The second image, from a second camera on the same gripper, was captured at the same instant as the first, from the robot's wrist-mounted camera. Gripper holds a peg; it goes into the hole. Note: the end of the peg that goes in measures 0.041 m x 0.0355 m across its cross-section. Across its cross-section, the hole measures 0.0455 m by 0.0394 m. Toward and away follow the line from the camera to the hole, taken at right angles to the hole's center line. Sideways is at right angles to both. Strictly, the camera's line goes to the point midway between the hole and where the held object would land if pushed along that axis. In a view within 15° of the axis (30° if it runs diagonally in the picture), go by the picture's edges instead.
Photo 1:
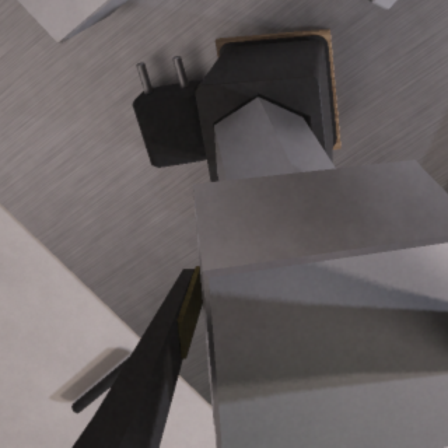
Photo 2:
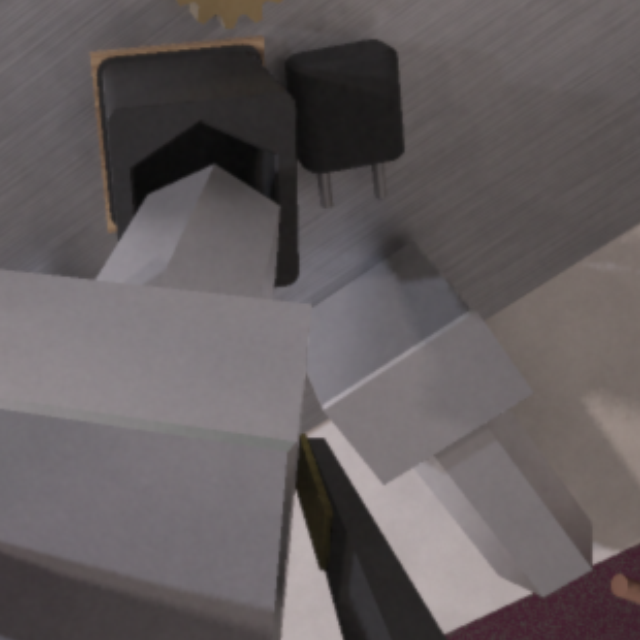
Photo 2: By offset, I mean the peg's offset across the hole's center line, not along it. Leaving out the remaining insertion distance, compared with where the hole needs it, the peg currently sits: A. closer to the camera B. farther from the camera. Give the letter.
B
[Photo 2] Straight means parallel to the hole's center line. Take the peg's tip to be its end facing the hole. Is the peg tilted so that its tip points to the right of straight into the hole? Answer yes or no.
yes
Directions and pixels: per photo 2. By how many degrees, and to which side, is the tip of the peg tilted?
15° to the right
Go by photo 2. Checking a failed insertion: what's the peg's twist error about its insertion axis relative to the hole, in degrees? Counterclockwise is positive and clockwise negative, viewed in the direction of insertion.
-5°
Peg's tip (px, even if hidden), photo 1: (259, 144)
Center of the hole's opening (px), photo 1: (264, 145)
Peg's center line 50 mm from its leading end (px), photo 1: (282, 199)
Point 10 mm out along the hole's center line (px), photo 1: (261, 155)
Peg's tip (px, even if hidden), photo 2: (212, 234)
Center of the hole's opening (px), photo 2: (206, 201)
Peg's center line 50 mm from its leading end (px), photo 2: (178, 320)
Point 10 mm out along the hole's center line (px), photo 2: (210, 213)
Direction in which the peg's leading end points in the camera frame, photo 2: [0.25, -0.36, 0.90]
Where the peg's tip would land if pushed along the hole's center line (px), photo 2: (207, 219)
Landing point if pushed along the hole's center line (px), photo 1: (263, 133)
